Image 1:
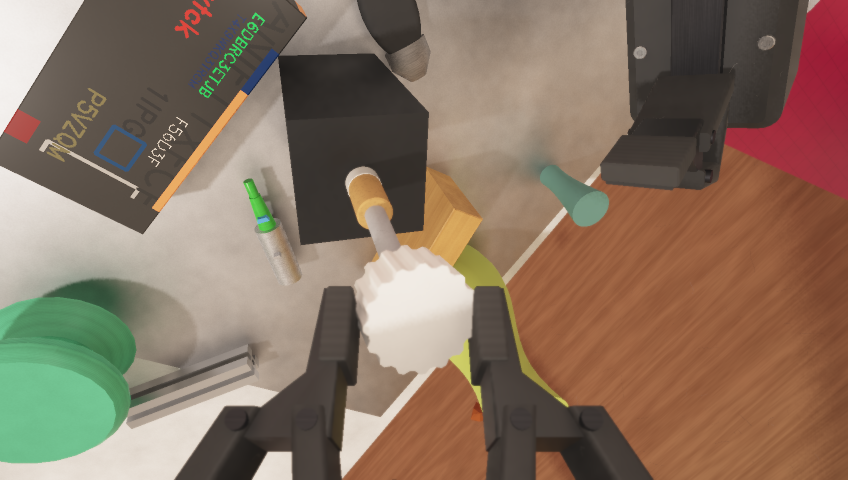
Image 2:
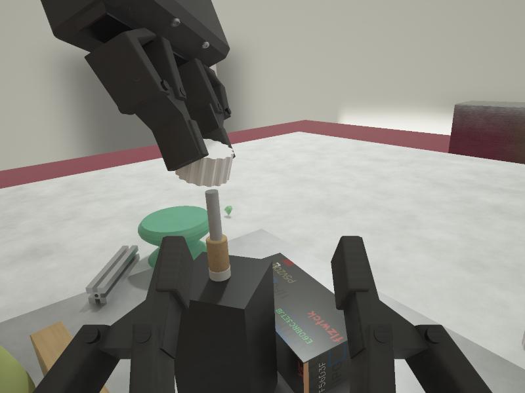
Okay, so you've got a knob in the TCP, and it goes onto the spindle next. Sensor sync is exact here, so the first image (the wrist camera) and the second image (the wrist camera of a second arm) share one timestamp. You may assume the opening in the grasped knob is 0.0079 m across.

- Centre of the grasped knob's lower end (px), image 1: (404, 296)
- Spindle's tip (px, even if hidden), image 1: (394, 263)
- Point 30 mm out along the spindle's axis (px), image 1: (422, 333)
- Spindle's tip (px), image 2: (211, 191)
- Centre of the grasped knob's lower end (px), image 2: (202, 174)
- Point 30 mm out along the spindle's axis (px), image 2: (206, 140)
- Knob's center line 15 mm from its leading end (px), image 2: (206, 150)
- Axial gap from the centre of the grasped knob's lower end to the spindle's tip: 10.2 mm
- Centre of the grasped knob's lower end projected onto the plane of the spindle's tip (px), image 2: (204, 191)
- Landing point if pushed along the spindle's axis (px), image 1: (396, 275)
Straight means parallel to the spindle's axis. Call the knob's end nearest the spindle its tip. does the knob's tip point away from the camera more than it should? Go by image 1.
yes
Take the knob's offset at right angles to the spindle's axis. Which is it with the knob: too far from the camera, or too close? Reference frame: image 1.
Too far from the camera, 4.4 mm.
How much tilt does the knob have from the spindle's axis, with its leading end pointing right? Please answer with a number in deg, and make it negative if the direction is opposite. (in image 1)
-7
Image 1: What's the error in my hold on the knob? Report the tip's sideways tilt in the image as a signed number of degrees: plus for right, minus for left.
-7°
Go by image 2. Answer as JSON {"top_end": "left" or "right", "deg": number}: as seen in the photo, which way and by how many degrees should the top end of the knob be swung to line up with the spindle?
{"top_end": "left", "deg": 13}
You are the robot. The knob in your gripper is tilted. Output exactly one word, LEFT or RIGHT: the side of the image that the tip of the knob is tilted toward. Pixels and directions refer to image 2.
LEFT
